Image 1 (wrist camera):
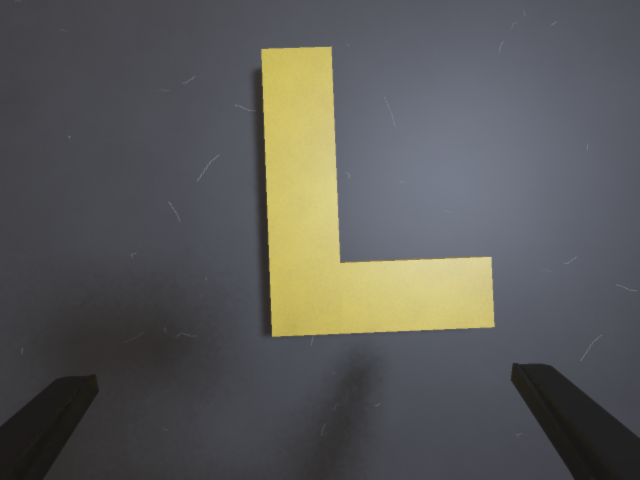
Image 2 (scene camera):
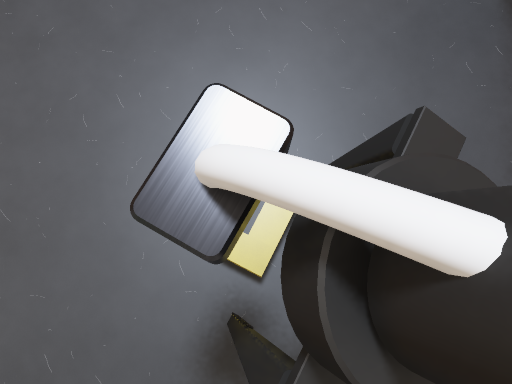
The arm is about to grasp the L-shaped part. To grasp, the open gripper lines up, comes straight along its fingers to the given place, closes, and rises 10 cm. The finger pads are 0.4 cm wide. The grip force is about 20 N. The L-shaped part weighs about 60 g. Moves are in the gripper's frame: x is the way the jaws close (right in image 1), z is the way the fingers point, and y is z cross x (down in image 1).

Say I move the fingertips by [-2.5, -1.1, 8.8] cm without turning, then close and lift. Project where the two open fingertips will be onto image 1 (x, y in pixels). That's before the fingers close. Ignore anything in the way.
[116, 216] and [355, 211]

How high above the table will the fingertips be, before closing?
1.1 cm

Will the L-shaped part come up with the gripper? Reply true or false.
true

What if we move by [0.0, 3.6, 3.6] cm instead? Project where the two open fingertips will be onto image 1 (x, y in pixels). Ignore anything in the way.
[163, 414] and [452, 405]

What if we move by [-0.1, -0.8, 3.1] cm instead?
[136, 285] and [467, 277]

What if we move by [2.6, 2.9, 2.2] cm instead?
[243, 424] and [564, 414]
